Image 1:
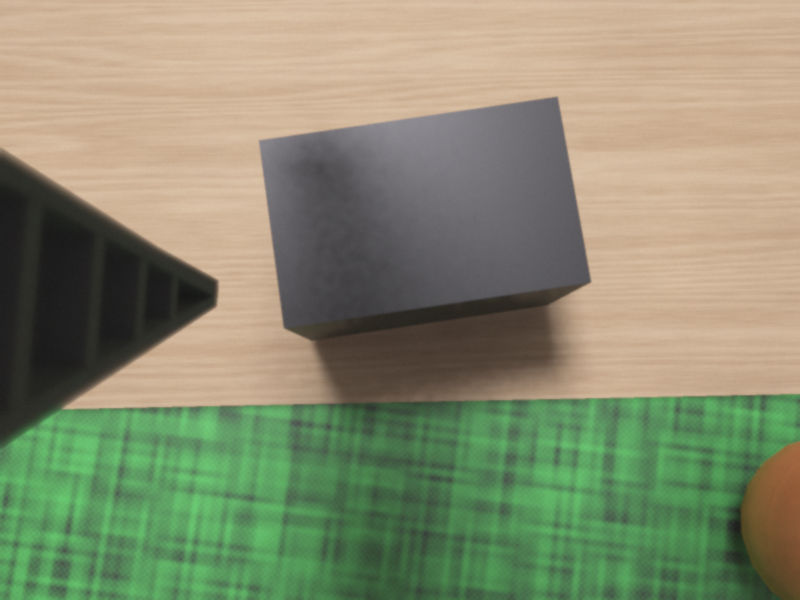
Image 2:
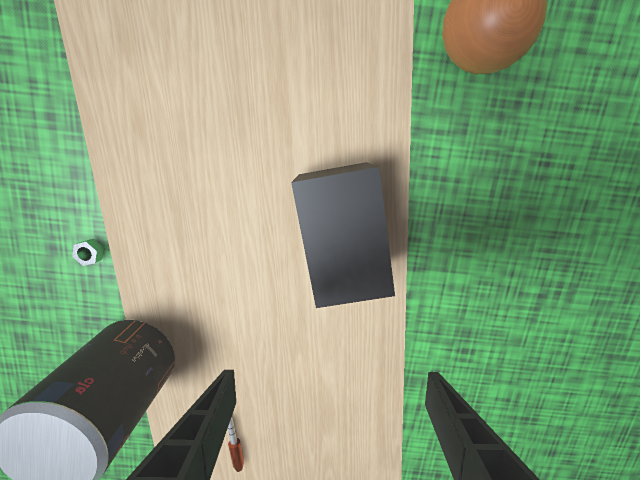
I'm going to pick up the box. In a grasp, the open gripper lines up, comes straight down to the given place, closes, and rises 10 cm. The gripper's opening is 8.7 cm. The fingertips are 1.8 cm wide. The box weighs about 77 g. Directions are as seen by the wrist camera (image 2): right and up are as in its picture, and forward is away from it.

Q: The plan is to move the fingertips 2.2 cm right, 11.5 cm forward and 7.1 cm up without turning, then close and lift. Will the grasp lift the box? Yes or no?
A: Yes

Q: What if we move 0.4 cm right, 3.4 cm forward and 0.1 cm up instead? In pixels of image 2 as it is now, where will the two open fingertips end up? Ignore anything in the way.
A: (257, 357) and (413, 358)

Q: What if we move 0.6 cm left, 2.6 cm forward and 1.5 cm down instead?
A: (236, 392) and (399, 394)

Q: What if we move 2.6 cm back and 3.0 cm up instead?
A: (217, 336) and (448, 339)

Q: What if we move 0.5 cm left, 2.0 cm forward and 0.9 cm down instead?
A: (235, 386) and (403, 389)

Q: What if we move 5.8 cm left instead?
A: (108, 386) and (298, 388)

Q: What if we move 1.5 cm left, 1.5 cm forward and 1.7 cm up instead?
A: (212, 338) and (386, 340)
